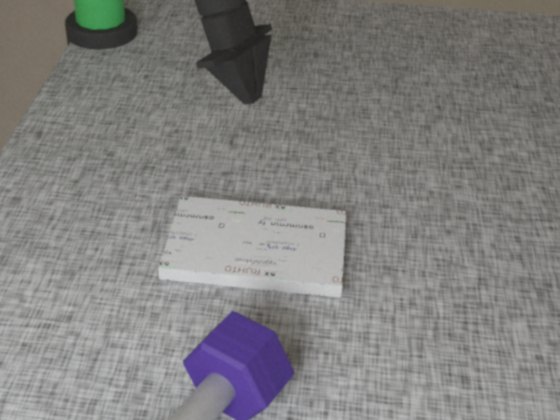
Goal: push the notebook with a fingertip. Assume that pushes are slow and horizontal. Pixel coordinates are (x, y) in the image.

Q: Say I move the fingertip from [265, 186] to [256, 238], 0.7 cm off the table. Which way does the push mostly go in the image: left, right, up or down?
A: down

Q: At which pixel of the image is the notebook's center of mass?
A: [256, 243]

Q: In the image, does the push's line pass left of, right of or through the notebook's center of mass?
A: Through it

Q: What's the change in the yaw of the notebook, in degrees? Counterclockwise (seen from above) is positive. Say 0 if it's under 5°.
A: 0
